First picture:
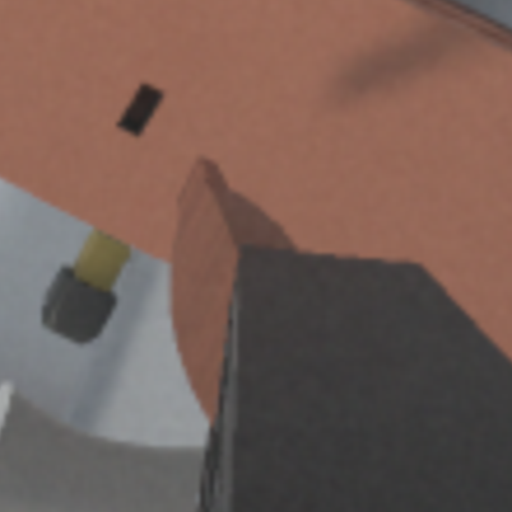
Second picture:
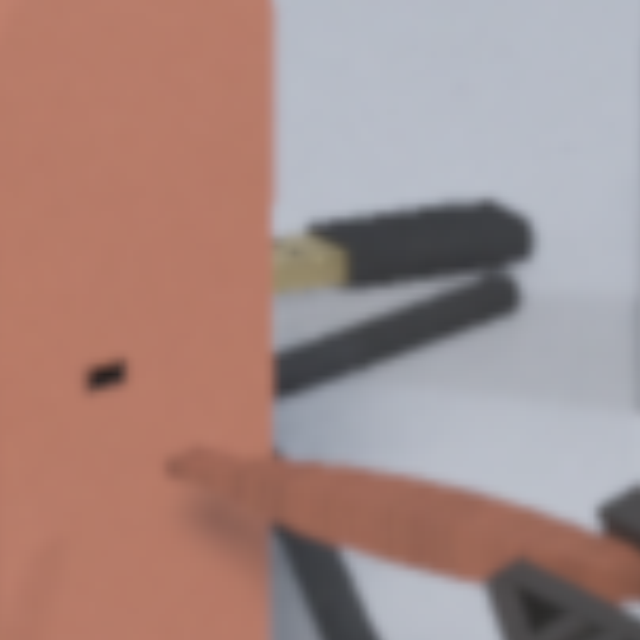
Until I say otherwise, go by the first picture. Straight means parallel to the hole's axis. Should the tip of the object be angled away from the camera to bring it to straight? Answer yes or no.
no
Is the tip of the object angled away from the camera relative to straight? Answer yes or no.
yes
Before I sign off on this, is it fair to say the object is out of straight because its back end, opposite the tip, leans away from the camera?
No
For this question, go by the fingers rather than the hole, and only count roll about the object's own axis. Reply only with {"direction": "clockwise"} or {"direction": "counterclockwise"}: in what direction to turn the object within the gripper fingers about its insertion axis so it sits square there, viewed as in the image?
{"direction": "counterclockwise"}
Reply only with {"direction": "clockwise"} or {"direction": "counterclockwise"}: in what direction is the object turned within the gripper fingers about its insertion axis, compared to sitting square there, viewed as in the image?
{"direction": "clockwise"}
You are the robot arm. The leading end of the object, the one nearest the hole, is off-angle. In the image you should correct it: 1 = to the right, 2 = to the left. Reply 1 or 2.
1
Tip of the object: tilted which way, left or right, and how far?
4° to the left
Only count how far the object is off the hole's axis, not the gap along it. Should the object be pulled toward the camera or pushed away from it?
pulled
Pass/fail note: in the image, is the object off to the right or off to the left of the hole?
Off to the right
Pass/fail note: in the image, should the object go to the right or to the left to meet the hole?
To the left
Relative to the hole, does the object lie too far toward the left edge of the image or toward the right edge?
It lies too far toward the right edge.
